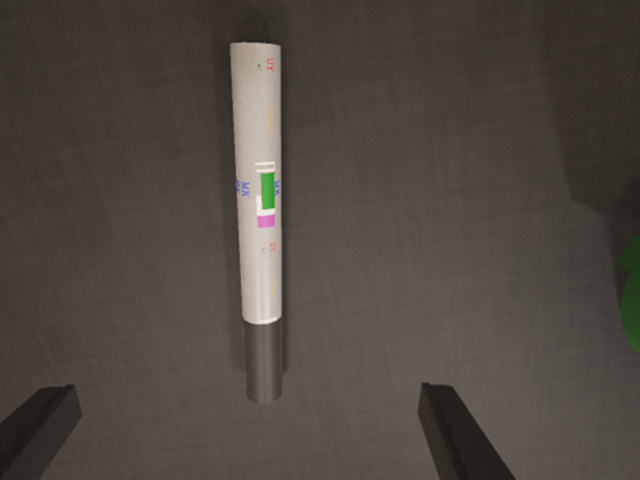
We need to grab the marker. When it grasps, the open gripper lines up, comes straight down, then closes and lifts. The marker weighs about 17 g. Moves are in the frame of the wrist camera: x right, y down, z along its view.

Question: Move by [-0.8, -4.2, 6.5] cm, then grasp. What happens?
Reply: It's held firmly, and lifts cleanly.
